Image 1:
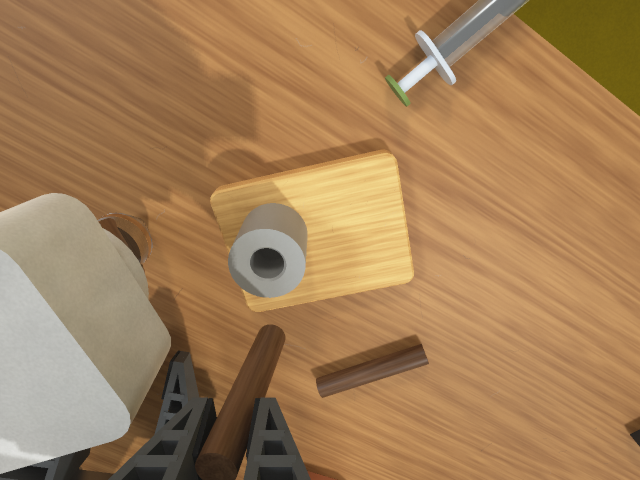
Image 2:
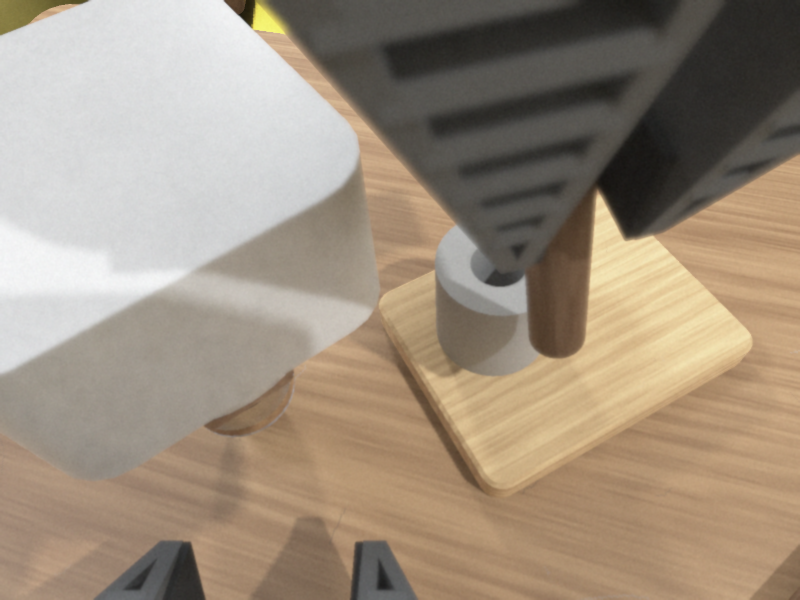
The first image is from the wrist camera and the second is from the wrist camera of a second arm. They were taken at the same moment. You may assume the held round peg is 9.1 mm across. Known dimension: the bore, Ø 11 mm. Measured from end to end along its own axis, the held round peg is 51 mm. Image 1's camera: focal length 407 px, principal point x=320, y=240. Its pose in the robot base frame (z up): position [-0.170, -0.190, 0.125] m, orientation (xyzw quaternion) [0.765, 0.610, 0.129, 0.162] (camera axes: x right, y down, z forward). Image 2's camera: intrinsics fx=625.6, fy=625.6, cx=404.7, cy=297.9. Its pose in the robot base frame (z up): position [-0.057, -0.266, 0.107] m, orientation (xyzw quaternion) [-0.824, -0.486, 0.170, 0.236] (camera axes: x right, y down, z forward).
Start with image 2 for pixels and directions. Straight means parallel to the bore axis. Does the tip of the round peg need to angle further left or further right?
Further left

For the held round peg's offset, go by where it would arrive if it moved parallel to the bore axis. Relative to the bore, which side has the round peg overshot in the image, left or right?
Right

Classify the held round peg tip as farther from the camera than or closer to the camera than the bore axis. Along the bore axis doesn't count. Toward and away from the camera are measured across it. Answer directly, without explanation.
closer

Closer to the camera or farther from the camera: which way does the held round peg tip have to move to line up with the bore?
farther
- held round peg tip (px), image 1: x=271, y=336
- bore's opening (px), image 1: x=266, y=264
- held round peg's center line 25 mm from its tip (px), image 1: x=250, y=387
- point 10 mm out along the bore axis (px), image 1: x=262, y=280
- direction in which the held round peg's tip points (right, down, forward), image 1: [0.12, -0.33, 0.94]
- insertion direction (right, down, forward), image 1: [0.00, -0.40, 0.91]
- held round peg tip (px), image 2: x=556, y=334
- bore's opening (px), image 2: x=498, y=261
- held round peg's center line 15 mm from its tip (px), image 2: x=557, y=279
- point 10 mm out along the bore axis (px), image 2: x=502, y=228
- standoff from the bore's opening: 7.8 mm
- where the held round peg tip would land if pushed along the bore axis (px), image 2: x=550, y=357
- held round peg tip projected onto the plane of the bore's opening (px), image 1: x=274, y=322

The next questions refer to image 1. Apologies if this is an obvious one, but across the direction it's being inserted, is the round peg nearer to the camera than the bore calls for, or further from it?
further

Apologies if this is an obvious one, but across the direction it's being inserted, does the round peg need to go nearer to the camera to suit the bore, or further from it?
nearer
